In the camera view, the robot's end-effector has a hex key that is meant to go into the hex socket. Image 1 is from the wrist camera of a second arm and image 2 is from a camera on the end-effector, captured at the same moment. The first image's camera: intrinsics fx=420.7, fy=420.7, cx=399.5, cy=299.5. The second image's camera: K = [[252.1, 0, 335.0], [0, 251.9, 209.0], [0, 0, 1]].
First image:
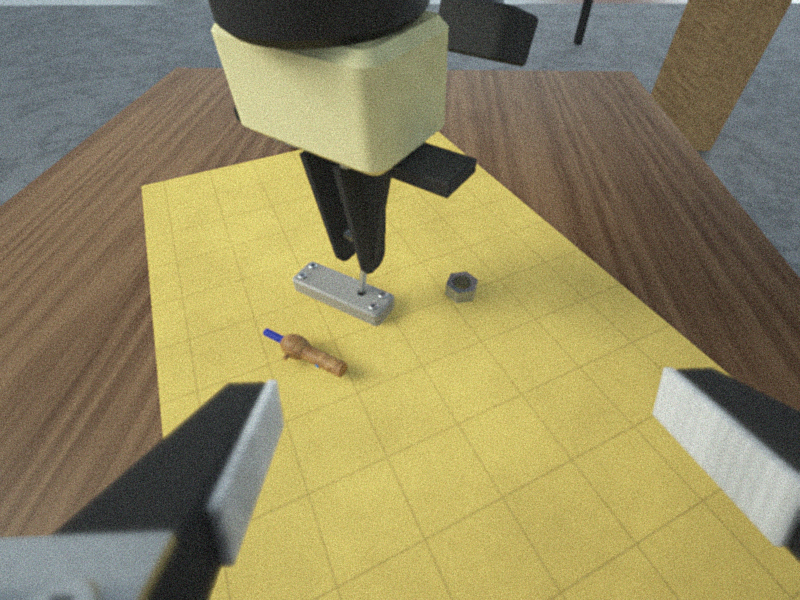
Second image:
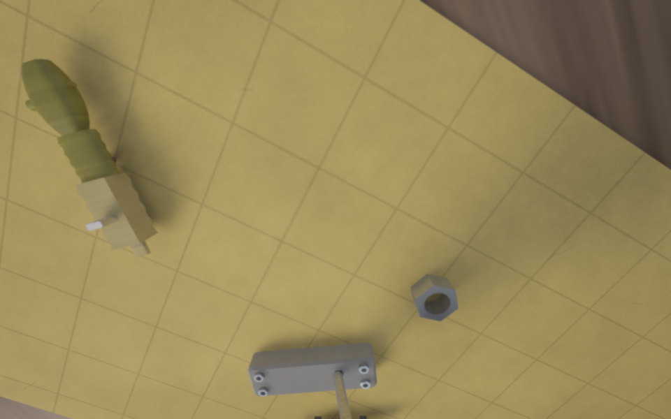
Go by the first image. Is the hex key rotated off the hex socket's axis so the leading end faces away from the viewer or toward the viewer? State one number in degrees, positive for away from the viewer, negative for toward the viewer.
+7

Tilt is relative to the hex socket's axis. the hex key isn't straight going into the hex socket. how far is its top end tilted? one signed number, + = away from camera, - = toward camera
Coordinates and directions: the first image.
-7°

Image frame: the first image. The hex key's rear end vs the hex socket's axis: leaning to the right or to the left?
Right

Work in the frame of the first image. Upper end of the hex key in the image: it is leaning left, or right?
right

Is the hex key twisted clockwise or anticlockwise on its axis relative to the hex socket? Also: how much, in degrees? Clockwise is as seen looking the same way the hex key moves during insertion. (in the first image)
Can't tell exactly from this view: probably between 13 deg clockwise and 16 deg anticlockwise. I'd look again from closer, or from another side.

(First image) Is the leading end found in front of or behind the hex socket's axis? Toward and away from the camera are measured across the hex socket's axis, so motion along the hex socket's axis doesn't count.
Behind

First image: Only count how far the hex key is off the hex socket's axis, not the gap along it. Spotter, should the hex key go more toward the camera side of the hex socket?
Yes
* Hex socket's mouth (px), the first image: [361, 292]
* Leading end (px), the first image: [361, 289]
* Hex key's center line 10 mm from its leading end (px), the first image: [362, 277]
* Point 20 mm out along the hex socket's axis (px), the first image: [358, 265]
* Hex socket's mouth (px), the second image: [339, 374]
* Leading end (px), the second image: [337, 374]
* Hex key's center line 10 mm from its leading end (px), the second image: [341, 396]
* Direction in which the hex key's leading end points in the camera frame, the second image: [-0.17, -0.30, 0.94]
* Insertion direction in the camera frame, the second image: [0.00, -0.32, 0.95]
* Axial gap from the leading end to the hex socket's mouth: 0.7 mm
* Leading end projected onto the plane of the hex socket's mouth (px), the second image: [337, 372]
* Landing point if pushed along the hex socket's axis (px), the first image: [361, 290]

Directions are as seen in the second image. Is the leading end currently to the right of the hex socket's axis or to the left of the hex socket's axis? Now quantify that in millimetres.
0.9 mm left
